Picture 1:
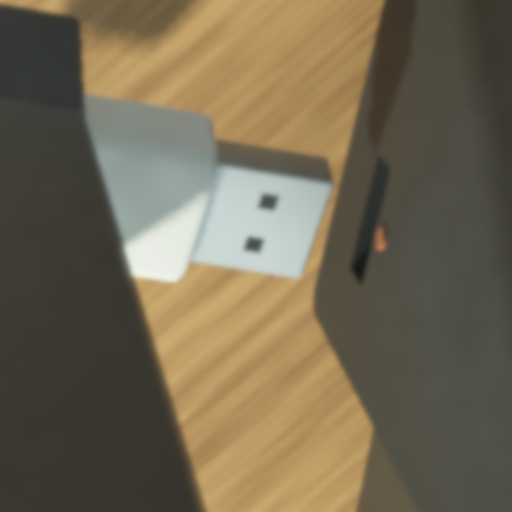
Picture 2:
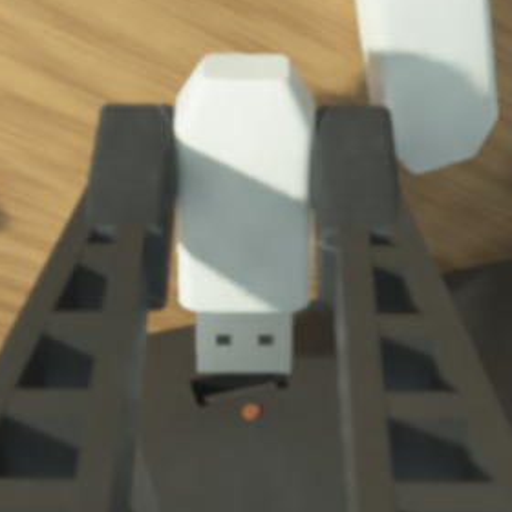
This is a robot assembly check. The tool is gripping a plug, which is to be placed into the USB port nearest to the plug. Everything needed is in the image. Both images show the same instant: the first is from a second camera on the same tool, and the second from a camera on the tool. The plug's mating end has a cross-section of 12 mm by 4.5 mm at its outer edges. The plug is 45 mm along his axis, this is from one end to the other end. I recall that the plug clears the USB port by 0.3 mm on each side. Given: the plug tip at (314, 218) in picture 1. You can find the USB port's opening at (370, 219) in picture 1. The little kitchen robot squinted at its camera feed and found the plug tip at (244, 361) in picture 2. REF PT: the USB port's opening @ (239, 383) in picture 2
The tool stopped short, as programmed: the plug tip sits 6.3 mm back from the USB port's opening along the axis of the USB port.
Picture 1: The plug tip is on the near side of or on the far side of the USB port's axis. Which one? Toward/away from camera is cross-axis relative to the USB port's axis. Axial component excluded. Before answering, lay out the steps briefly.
Picture 1: tip at (314, 218), USB port at (370, 219)
Picture 2: tip at (244, 361), USB port at (239, 383)
Let g be the gap along the axis, d the offset away from picture 1's camera, and s the offset downward in picture 1
s ≈ 0.8 mm
In picture 1 it looks 5.3 mm out along the axis: 0.95 g + 0.3 d = 5.3
In picture 2 it looks 0.7 mm across the axis (right is positive): -0.56 d - 0.83 s = 0.7
Solving: g = 6.3 mm, d = -2.4 mm
=> near side
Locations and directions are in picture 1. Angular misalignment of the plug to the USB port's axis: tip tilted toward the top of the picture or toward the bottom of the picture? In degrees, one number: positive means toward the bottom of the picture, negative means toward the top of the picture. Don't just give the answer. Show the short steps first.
Tip at (314, 218)
20 mm back along its center line: (116, 185)
If it were straight, that would be at (116, 185)
The difference has a component of 0.0 px toward the bottom of the picture
At about 10.36 px/mm, that's 0.0 / 10.36 = 0.0 mm
Its tail end leans asin(0.0 / 20) = 0° that way
=> 0
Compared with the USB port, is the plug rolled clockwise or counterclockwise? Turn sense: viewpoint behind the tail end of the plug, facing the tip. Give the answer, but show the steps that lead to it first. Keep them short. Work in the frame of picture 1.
Across its tip, its midline runs from (297, 265) to (331, 169)
Matched to the USB port, that would run from (301, 275) to (328, 161)
So it's rolled about 17° clockwise
=> clockwise
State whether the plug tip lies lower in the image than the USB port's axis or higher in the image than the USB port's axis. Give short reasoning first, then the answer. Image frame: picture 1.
Tip at (314, 218), USB port at (370, 219)
Gap along the axis ≈ 6.3 mm
Pushed straight in, it lands at (376, 228)
Its miss has a component of 8.0 px toward the bottom of the picture
Scale that way ≈ 10.14 px/mm
Offset = 8.0 / 10.14 = 0.8 mm
=> lower
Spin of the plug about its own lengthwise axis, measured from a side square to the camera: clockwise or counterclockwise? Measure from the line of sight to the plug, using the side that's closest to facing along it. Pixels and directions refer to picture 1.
clockwise
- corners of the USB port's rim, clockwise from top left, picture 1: (378, 152), (391, 168), (361, 287), (349, 268)
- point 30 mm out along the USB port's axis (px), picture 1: (76, 170)
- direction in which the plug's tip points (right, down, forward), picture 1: [0.98, 0.17, 0.10]
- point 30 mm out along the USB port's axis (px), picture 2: (239, 201)
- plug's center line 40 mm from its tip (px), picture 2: (245, 101)
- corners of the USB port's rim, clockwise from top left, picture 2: (188, 380), (279, 360), (291, 387), (198, 407)
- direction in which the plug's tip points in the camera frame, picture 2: [-0.01, 0.87, 0.50]
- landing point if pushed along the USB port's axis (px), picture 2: (244, 397)
